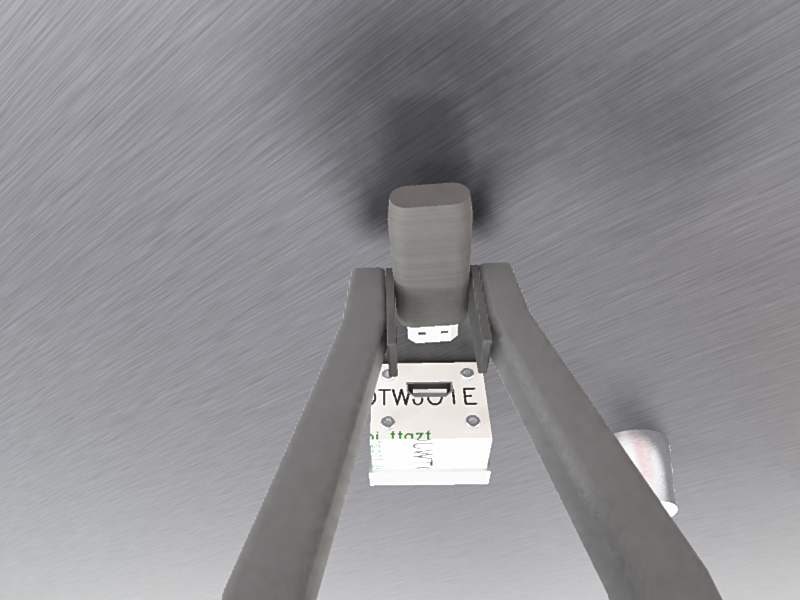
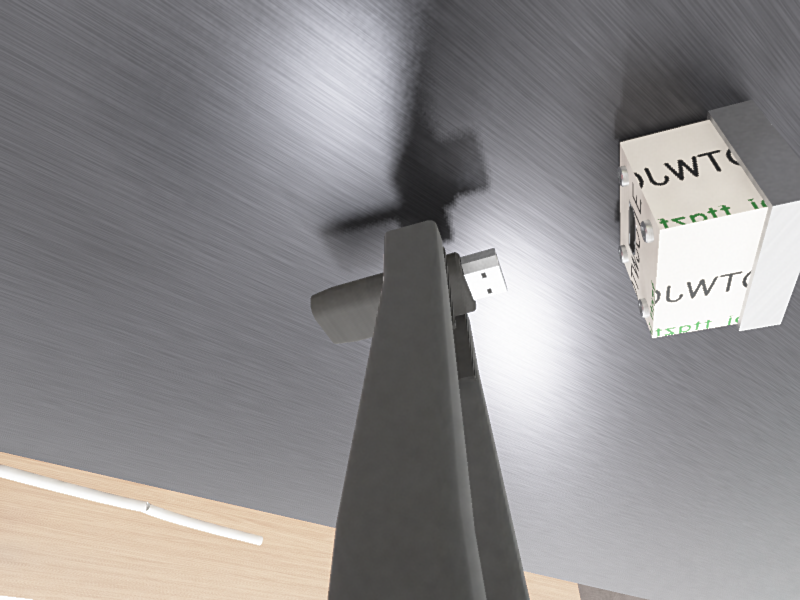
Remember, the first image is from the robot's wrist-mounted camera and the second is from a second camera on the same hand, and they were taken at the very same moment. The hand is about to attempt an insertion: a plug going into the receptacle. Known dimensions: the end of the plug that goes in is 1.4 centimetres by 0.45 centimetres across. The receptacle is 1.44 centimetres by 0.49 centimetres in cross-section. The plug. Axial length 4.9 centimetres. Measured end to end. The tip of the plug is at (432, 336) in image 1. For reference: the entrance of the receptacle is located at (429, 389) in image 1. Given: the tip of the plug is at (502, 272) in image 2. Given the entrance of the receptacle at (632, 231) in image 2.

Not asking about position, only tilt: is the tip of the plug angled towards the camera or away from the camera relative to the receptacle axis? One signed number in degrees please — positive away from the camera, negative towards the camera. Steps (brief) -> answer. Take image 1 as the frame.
Tip at (432, 336)
30 mm back along its center line: (431, 259)
If it were straight, that would be at (436, 256)
The difference has a component of 3.1 px towards the camera
At about 2.67 px/mm, that's 3.1 / 2.67 = 1.2 mm
Its rear end leans asin(1.2 / 30) = 2° that way, so its tip points away from the camera
Answer: 2
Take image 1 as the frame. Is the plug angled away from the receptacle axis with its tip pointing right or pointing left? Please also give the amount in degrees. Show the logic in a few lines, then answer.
Tip at (432, 336)
30 mm back along its center line: (431, 259)
If it were straight, that would be at (436, 256)
The difference has a component of 5.1 px left
At about 4.07 px/mm, that's 5.1 / 4.07 = 1.3 mm
Its rear end leans asin(1.3 / 30) = 2° that way, so its tip points right
Answer: right, 2°
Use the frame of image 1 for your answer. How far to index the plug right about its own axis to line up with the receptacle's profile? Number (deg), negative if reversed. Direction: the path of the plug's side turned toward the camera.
-2
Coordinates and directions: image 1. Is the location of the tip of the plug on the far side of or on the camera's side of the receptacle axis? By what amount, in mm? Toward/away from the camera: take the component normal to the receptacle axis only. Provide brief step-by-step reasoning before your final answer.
Image 1: tip at (432, 336), receptacle at (429, 389)
Image 2: tip at (502, 272), receptacle at (632, 231)
Let g be the gap along the axis, d the offset away from image 1's camera, and s the offset to the right in image 1
s ≈ 0.3 mm
In image 1 it looks 15.2 mm out along the axis: 0.58 g + 0.82 d = 15.2
In image 2 it looks 31.2 mm out along the axis: 0.98 g + 0.12 d - 0.15 s = 31.2
Solving: g = 32.4 mm, d = -4.4 mm
Answer: camera's side, 4.4 mm
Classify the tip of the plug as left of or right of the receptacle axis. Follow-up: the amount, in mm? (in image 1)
right, 0.3 mm
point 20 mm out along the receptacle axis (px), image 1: (431, 351)
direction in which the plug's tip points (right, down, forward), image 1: [0.07, 0.67, 0.74]
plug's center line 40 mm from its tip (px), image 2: (356, 311)
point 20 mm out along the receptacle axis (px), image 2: (548, 249)
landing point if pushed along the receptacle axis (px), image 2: (637, 244)
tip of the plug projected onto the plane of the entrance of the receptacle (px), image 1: (430, 400)
